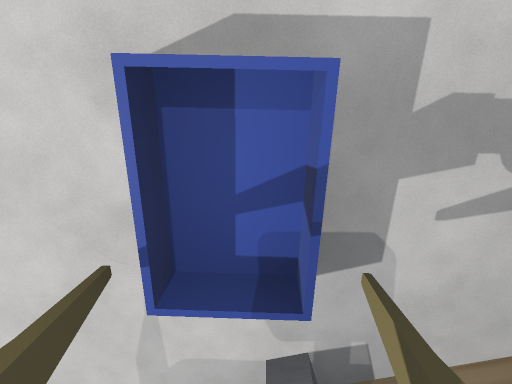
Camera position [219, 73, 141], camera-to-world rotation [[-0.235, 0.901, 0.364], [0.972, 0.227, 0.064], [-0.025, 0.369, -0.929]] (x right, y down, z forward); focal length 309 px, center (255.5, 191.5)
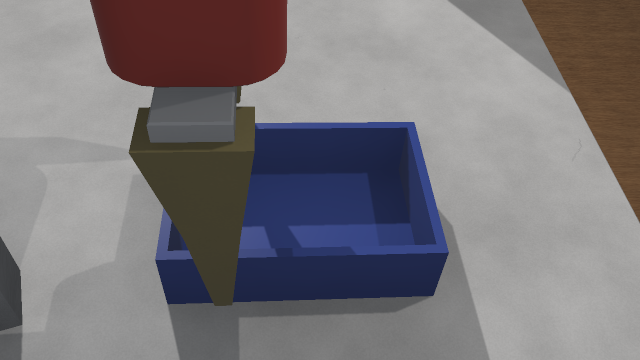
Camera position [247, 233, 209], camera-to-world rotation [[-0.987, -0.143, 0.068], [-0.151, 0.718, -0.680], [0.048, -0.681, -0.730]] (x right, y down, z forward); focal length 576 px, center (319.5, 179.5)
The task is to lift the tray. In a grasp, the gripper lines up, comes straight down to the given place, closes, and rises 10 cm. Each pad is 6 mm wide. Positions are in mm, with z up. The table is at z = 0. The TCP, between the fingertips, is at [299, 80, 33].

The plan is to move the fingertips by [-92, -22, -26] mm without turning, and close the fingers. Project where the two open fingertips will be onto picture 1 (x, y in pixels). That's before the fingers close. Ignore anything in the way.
[99, 28] and [372, 32]

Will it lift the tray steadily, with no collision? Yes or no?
No

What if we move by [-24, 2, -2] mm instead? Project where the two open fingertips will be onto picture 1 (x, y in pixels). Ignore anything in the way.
[120, 220] and [386, 227]

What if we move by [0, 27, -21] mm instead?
[184, 255] and [401, 262]
